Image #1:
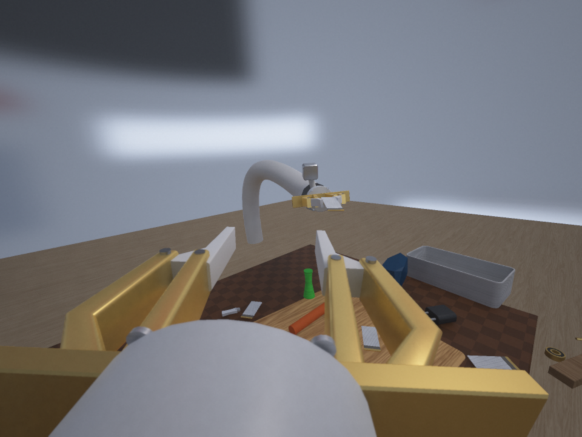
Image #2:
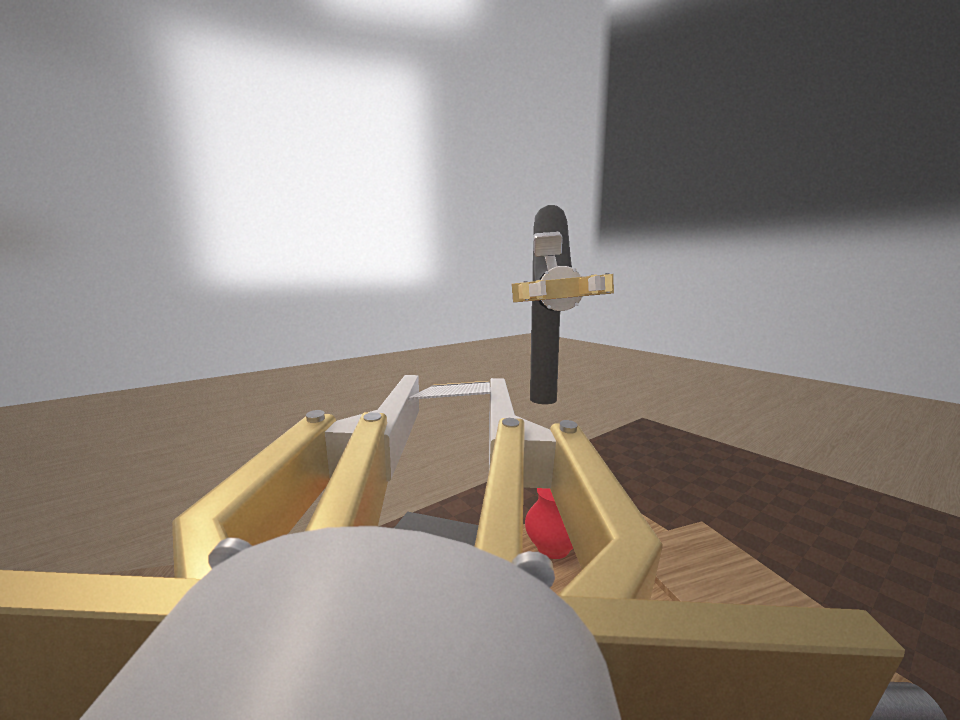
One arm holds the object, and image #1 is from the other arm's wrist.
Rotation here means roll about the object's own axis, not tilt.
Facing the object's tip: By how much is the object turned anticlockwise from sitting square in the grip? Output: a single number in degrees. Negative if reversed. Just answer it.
-6.4

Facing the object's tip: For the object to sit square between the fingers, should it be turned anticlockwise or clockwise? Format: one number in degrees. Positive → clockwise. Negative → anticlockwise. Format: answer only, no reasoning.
-6.4

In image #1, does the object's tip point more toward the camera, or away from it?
toward

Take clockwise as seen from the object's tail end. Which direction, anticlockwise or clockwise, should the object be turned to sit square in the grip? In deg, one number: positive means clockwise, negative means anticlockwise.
+6.4

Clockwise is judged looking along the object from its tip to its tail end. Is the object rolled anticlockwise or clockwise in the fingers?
clockwise
